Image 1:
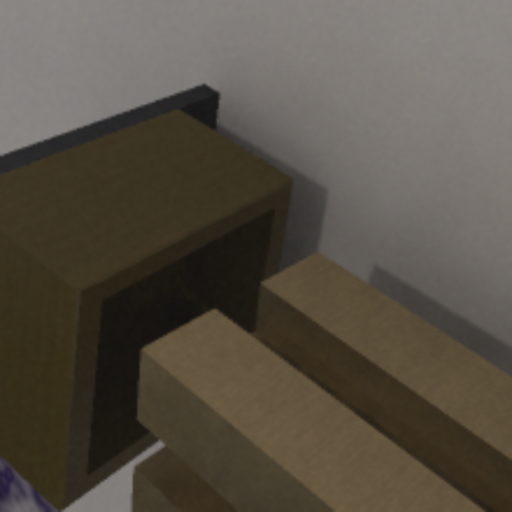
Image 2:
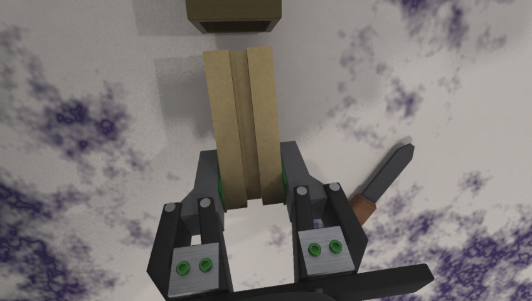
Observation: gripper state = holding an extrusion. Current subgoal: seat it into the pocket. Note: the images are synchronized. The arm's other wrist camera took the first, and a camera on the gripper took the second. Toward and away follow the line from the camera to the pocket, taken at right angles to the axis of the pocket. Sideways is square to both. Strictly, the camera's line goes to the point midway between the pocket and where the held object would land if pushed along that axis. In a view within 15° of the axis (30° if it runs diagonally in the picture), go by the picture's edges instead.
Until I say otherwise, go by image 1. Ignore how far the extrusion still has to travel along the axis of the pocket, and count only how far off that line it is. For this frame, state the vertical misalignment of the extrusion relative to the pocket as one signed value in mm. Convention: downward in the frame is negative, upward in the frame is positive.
-1.7 mm

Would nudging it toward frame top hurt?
No

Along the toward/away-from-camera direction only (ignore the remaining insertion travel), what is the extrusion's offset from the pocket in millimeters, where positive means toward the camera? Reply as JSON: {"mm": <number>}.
{"mm": 1.4}

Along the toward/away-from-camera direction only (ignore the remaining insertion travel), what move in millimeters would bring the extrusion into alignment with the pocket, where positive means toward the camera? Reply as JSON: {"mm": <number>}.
{"mm": -1.4}

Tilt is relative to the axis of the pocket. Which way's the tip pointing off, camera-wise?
Away from the camera.

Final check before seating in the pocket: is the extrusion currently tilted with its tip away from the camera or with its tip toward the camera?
It is tilted with its tip 5° away from the camera.
